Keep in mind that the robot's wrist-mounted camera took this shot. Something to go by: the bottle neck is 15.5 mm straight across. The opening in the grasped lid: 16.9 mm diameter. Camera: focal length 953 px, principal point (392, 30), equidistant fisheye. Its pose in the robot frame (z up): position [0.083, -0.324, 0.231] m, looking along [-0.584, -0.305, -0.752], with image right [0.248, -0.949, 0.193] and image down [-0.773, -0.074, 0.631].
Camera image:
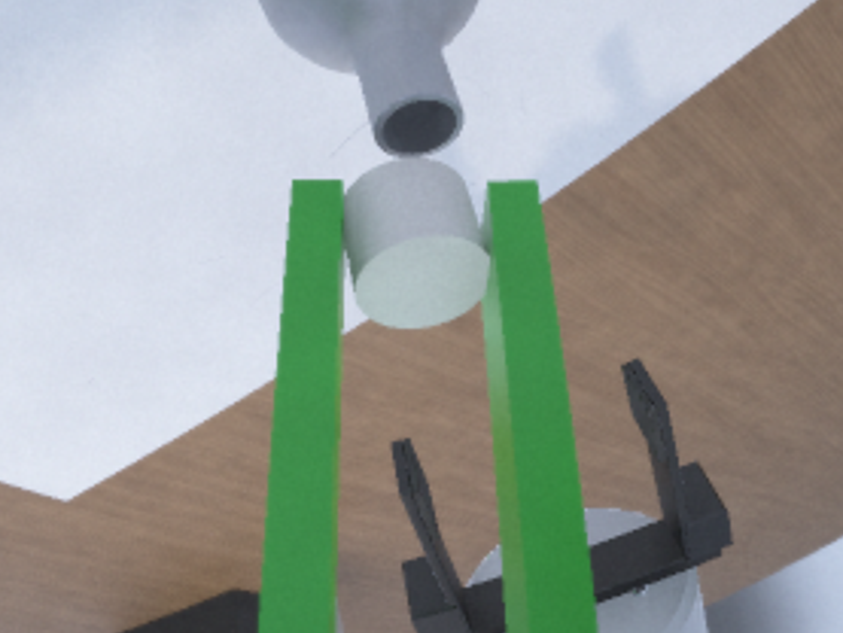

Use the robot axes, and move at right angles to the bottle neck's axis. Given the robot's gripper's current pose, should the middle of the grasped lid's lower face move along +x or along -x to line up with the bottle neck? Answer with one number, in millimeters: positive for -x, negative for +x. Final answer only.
-10.8
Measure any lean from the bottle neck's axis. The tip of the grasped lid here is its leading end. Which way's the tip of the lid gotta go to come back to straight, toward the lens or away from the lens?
Toward
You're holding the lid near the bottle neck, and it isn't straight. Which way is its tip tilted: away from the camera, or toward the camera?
away
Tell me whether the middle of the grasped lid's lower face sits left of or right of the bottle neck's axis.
Left
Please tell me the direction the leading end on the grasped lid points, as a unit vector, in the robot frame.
[-0.09, -0.05, -0.99]
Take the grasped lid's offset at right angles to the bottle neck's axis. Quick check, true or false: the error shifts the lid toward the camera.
False
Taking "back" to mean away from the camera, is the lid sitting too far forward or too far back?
too far back
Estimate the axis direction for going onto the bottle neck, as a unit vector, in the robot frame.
[0.00, 0.00, -1.00]
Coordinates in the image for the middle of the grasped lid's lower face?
(404, 205)
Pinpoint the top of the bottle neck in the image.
(419, 127)
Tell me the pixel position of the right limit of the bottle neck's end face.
(464, 115)
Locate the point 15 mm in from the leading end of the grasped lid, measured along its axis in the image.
(421, 271)
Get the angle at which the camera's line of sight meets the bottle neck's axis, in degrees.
47°
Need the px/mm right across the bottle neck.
6.0
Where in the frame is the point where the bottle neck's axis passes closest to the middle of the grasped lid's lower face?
(429, 161)
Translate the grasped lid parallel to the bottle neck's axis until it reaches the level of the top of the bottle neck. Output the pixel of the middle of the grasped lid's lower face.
(395, 171)
